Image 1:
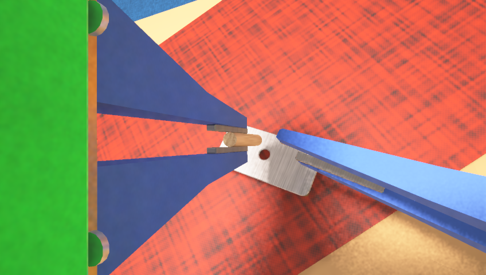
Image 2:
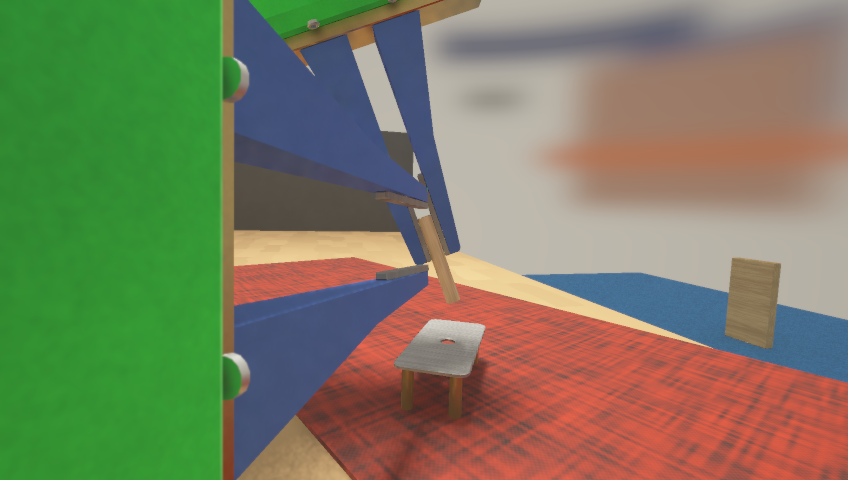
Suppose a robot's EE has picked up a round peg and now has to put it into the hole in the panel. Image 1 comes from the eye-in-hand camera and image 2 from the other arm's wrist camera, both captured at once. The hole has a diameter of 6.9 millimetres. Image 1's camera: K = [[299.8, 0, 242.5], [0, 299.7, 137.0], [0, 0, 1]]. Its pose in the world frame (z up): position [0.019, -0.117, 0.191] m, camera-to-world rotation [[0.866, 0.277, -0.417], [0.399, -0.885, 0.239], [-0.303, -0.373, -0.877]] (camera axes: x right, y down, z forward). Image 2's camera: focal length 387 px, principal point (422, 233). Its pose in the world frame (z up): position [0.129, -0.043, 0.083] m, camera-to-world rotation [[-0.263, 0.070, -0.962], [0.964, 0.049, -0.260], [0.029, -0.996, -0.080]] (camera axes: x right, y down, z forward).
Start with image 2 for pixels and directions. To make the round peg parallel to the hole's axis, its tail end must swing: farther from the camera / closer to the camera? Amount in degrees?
2 degrees farther
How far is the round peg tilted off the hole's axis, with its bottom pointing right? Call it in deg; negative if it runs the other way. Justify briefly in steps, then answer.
Bottom at (453, 300)
30 mm back along its center line: (432, 239)
If it were straight, that would be at (455, 236)
The difference has a component of 23.4 px left
At about 2.19 px/mm, that's 23.4 / 2.19 = 10.7 mm
Its tail end leans asin(10.7 / 30) = 21° that way, so its bottom points right
Answer: 21
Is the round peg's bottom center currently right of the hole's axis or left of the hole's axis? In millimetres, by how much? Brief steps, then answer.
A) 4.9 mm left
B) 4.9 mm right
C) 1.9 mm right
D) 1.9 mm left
Bottom at (453, 300), hole at (447, 340)
Gap along the axis ≈ 19.0 mm
Pushed straight in, it lands at (451, 340)
Its miss has a component of 4.0 px right
Scale that way ≈ 2.15 px/mm
Offset = 4.0 / 2.15 = 1.9 mm
Answer: C
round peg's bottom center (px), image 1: (256, 140)
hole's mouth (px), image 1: (264, 154)
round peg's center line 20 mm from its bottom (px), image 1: (245, 139)
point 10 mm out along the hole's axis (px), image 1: (260, 148)
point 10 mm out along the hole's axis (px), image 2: (448, 319)
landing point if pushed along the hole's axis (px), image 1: (264, 151)
